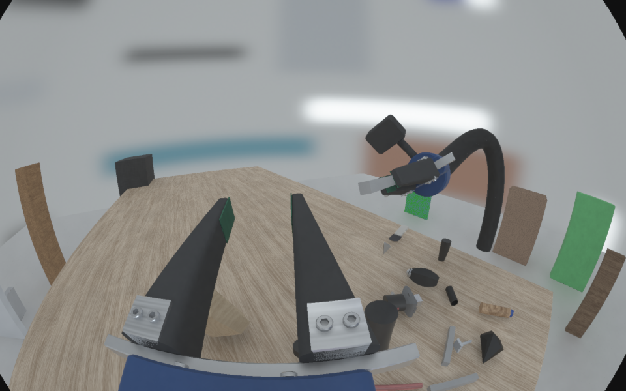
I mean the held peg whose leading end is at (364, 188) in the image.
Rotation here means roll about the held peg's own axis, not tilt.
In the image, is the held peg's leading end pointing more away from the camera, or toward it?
Toward

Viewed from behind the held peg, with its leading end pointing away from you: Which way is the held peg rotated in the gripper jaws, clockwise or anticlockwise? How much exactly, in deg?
Anticlockwise, 16°
